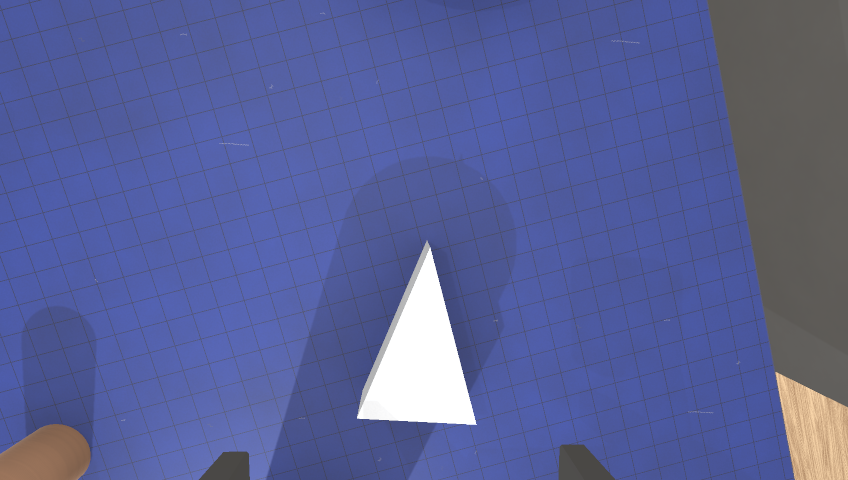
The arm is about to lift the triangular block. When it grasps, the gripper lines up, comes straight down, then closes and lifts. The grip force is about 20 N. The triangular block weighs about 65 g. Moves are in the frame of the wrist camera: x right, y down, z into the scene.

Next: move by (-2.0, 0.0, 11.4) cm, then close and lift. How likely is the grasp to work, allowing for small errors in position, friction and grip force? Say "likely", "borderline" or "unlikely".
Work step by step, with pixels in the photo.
Open fingertips: (294, 361) and (455, 359)
Their height above the table: 1.1 cm
Way in: a finger hits the triangular block at (466, 386).
Answer: unlikely
